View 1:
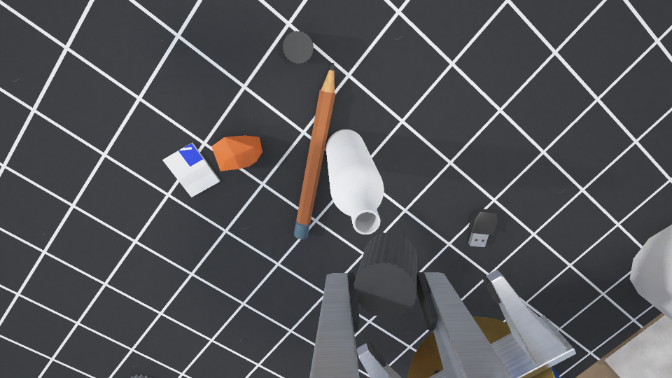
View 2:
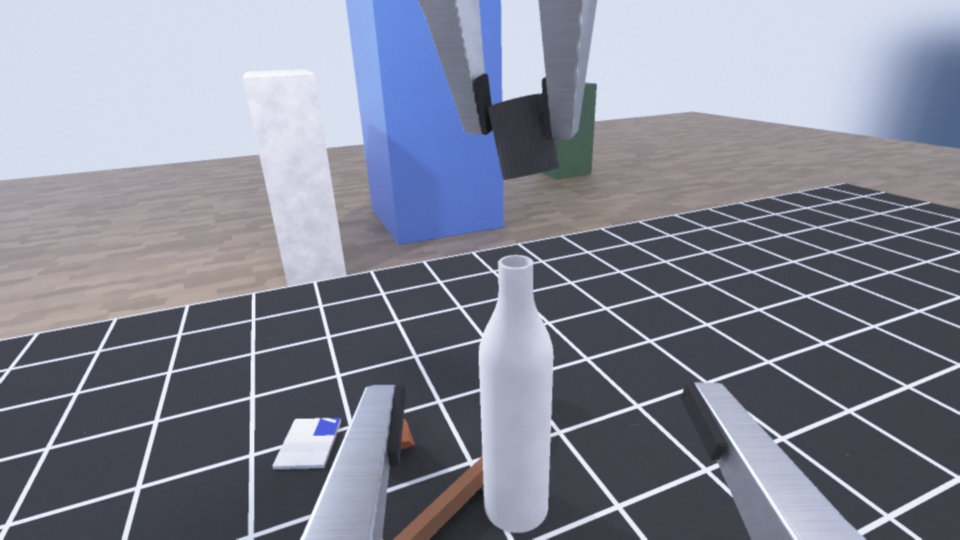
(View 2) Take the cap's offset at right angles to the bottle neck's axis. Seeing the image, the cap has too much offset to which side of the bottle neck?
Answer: The right
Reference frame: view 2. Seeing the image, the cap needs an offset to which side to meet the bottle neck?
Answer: The left
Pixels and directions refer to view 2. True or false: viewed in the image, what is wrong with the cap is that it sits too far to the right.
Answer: True
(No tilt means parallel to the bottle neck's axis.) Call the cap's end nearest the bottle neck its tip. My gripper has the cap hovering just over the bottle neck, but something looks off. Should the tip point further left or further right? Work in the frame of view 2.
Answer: Further left.
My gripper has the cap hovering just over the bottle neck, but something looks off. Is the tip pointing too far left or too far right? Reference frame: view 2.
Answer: Too far right.
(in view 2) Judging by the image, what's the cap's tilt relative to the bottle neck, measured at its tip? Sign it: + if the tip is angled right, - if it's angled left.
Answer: 12°
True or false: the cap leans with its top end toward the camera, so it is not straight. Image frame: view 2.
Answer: False
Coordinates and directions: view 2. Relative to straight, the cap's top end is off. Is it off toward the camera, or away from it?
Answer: away
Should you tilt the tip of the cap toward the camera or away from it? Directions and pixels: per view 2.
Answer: away
